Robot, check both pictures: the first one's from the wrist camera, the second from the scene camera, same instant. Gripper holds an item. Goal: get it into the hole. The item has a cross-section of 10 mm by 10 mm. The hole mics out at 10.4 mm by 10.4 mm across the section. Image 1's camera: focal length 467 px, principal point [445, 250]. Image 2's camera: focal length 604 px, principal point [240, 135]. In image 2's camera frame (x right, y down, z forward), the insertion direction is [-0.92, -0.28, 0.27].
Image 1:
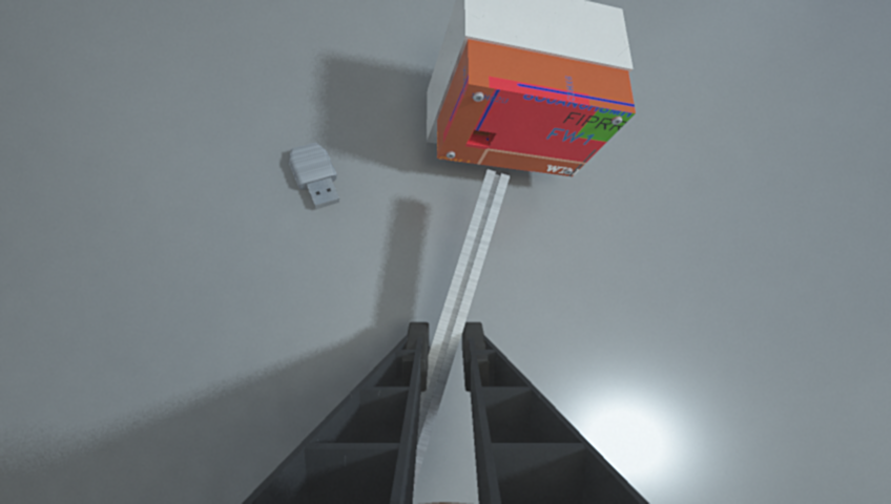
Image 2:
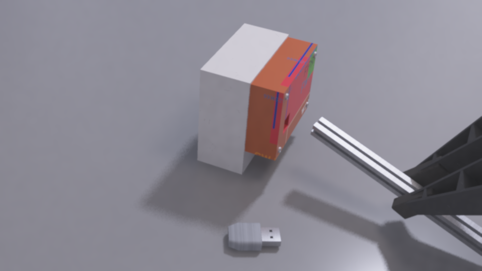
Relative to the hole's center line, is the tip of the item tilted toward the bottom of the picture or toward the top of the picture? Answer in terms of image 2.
Up
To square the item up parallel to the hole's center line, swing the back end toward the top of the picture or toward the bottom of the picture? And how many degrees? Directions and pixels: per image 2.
Up, 18 degrees
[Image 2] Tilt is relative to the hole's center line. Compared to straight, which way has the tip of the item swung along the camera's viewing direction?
Away from the camera
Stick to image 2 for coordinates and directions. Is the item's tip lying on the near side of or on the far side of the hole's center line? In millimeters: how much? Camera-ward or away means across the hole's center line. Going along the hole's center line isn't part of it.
Far side, 5.4 mm
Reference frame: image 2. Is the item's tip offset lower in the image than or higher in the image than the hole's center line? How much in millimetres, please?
Higher, 3.9 mm
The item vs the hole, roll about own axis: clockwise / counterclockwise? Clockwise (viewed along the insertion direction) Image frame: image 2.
Counterclockwise
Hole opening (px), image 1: [481, 138]
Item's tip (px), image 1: [497, 177]
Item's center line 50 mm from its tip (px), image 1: [463, 284]
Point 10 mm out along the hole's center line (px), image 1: [482, 157]
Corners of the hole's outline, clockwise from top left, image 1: [474, 130], [496, 133], [488, 146], [467, 143]
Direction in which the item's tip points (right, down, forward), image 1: [0.30, -0.93, 0.21]
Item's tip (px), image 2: [316, 125]
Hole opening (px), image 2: [286, 123]
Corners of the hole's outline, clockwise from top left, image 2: [289, 112], [288, 125], [283, 133], [284, 120]
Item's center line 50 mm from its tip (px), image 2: [378, 169]
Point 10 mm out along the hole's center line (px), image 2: [300, 127]
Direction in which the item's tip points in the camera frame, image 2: [-0.76, -0.57, 0.33]
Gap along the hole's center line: 18.9 mm
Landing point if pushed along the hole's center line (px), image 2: [289, 117]
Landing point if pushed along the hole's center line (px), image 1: [495, 140]
